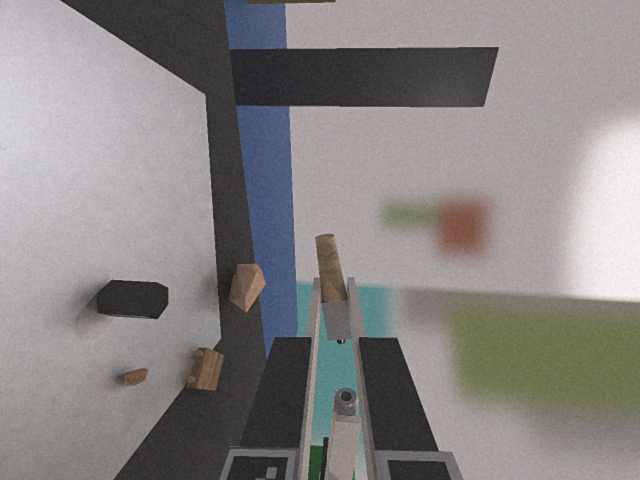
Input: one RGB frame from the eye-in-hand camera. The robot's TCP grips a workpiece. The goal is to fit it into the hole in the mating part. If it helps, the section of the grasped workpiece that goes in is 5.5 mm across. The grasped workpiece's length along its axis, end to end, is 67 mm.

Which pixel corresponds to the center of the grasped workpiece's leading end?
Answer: [341, 341]
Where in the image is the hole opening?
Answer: [346, 395]
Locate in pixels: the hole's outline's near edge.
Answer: [346, 400]
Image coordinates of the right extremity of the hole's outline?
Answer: [351, 395]
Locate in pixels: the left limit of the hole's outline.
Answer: [340, 396]
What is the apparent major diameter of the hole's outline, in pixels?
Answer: 11 px
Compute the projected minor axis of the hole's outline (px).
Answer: 10 px
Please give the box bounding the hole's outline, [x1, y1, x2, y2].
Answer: [340, 391, 351, 400]
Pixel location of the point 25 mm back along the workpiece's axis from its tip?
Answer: [335, 305]
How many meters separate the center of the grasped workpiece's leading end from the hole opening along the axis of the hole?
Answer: 0.0219 m
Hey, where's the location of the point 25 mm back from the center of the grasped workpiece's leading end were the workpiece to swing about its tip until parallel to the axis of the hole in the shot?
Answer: [339, 305]
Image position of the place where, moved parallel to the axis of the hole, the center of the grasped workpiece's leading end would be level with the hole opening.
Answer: [343, 370]
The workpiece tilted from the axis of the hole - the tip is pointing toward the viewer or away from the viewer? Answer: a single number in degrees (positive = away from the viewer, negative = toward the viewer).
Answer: 0
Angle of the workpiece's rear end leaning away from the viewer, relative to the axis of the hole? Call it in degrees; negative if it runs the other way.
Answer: 0
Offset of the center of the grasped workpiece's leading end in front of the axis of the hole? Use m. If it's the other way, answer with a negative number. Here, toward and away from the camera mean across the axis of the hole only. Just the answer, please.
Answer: -0.0186
